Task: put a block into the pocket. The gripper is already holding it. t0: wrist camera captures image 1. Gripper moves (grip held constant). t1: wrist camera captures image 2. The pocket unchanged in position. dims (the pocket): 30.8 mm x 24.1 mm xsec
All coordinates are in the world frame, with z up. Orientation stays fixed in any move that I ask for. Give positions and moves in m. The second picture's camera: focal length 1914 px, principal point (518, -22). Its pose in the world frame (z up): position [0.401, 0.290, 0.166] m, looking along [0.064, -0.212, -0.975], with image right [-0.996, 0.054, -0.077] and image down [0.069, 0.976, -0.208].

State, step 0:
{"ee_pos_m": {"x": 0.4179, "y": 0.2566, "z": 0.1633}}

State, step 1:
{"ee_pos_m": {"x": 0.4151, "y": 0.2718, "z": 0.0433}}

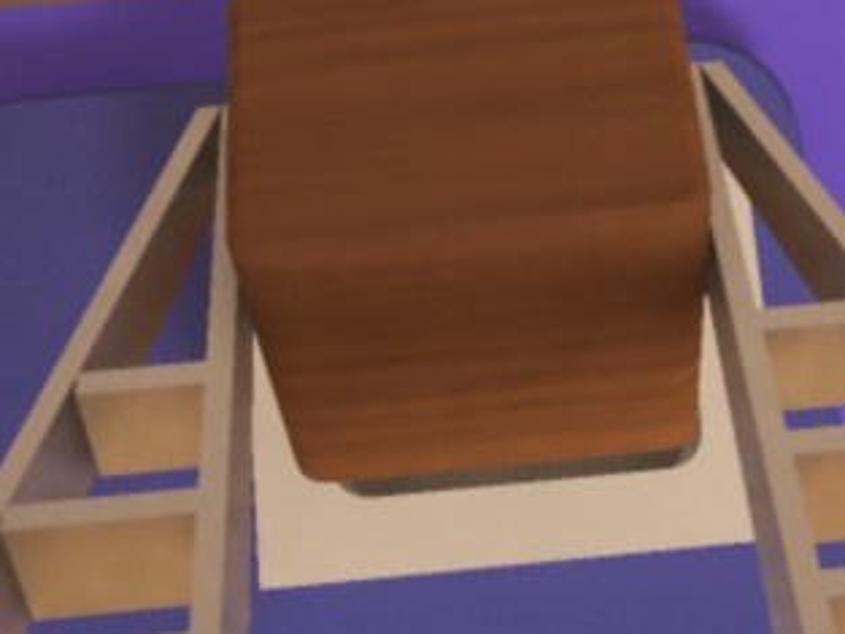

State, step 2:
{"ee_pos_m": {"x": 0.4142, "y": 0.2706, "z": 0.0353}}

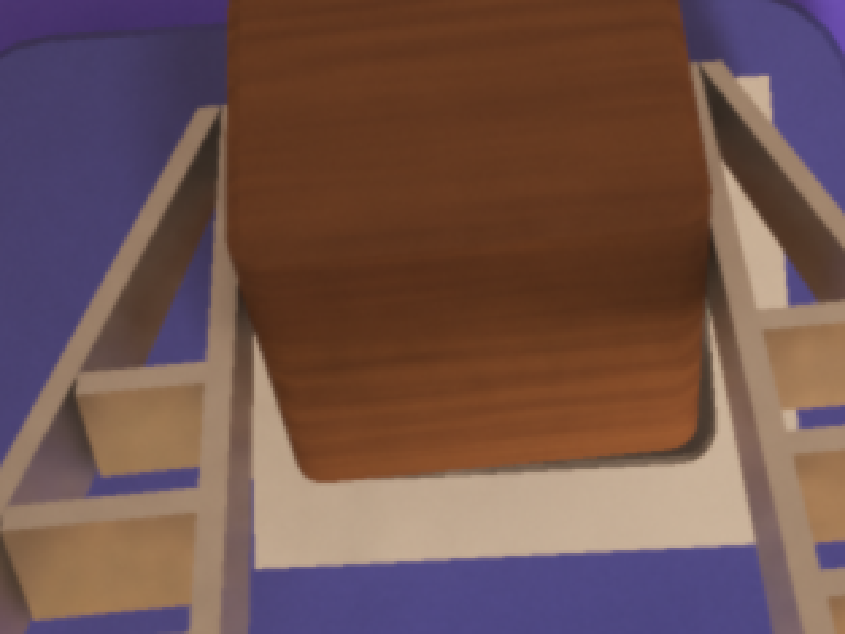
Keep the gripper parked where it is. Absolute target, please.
{"x": 0.4142, "y": 0.2706, "z": 0.0353}
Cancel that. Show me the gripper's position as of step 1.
{"x": 0.4151, "y": 0.2718, "z": 0.0433}
